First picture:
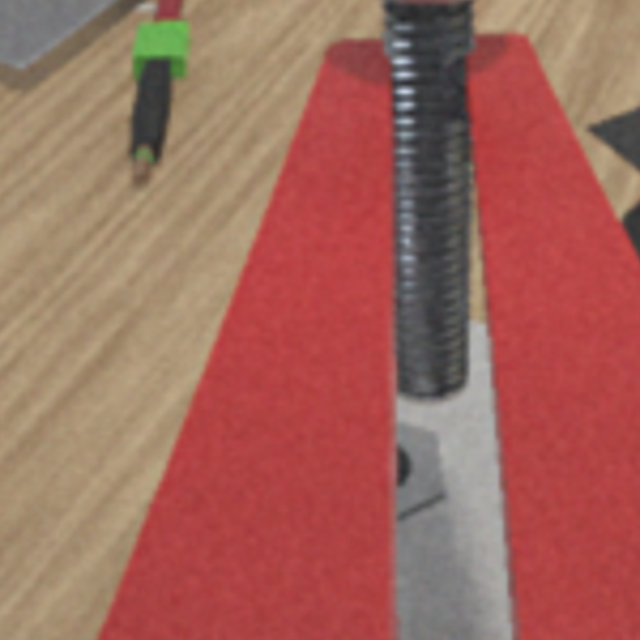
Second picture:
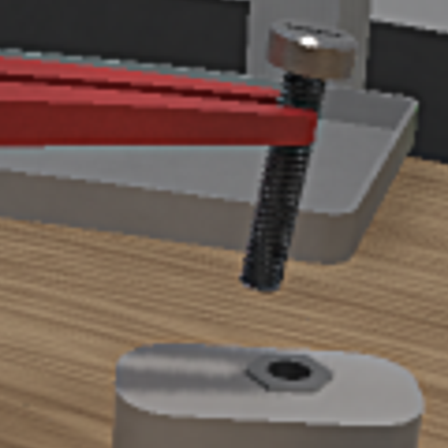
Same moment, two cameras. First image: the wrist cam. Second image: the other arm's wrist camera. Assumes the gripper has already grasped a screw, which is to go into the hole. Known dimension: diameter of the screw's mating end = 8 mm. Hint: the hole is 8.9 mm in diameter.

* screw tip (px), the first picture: [427, 381]
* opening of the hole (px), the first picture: [369, 467]
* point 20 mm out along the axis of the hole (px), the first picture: [357, 332]
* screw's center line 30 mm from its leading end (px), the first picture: [428, 99]
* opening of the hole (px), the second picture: [289, 370]
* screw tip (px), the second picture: [259, 284]
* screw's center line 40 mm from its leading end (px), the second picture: [305, 76]
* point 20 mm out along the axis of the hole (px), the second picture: [298, 273]
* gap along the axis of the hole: 20 mm
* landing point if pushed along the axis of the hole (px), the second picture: [251, 381]
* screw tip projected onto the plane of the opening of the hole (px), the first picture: [433, 514]

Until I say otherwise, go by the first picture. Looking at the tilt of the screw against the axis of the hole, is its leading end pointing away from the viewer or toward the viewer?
toward

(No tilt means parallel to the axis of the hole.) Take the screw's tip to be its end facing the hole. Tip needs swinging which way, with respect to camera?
Away from the camera.

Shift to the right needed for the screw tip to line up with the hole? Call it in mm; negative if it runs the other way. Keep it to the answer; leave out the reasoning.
-6

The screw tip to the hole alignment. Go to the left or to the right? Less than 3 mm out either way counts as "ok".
left

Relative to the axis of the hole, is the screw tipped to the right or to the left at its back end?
right

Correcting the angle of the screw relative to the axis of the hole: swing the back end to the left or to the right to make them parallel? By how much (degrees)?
left, 3 deg

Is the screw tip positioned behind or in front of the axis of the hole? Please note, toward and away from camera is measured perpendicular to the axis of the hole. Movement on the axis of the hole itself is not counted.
in front

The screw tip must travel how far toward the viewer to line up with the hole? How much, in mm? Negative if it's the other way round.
-7

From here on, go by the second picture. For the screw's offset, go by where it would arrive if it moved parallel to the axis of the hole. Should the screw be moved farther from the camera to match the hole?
Yes

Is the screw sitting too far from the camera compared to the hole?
No

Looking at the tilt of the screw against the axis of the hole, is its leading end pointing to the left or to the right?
left

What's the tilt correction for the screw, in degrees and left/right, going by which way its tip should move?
8° right
